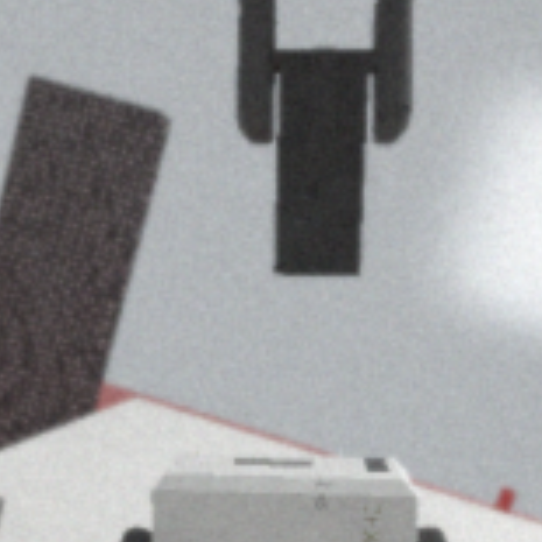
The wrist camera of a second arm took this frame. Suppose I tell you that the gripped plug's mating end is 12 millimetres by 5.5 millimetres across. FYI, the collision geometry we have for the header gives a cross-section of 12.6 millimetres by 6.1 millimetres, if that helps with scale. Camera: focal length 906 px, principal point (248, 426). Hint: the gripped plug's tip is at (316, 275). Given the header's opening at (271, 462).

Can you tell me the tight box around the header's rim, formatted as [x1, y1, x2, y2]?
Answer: [229, 458, 312, 467]

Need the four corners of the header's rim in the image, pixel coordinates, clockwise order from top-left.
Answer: (233, 458), (312, 459), (312, 467), (229, 464)

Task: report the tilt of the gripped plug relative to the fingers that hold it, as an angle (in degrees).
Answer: 17 degrees

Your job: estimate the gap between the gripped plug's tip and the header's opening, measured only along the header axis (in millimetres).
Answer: 28.5 mm

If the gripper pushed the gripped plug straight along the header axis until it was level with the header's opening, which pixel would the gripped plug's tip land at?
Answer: (312, 475)

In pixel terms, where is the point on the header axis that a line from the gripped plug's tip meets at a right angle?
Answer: (274, 276)

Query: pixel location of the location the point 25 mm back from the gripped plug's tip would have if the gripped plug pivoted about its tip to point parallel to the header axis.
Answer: (320, 90)

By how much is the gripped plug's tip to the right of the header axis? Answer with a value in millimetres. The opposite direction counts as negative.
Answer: 6.1

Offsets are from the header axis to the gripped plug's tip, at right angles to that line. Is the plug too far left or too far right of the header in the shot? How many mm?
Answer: Right, 6.1 mm

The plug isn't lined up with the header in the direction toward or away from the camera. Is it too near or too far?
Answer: Too near

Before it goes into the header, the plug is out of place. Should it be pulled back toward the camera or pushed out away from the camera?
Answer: Pushed out

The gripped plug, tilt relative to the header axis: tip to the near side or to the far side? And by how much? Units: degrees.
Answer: far side, 2 degrees

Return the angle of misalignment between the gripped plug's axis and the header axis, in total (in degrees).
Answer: 2 degrees
